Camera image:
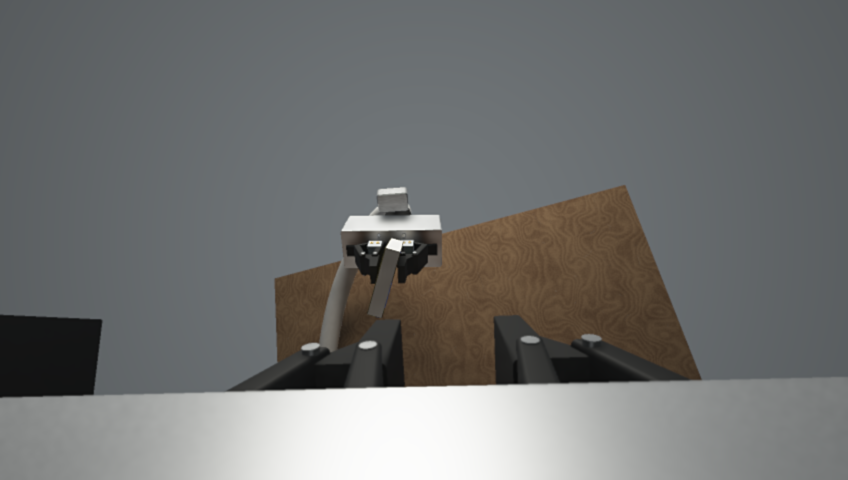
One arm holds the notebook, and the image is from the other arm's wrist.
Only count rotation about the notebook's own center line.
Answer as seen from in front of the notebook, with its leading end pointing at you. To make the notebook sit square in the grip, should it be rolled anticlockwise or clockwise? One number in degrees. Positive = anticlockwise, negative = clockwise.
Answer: 17
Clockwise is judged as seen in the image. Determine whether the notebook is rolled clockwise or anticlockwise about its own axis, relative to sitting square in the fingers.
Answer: Clockwise
